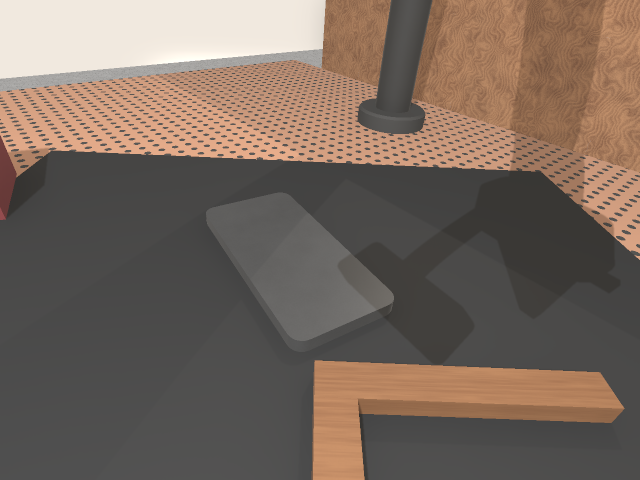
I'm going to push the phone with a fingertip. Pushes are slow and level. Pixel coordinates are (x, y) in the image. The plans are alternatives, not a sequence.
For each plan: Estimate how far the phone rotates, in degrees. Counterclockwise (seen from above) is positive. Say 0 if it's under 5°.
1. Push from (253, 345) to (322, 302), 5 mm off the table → 19
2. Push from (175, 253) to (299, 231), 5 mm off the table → -32
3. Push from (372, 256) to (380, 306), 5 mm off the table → -9
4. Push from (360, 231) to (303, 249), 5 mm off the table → 0
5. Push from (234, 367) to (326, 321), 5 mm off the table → 15
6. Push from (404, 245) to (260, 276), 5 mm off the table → -33
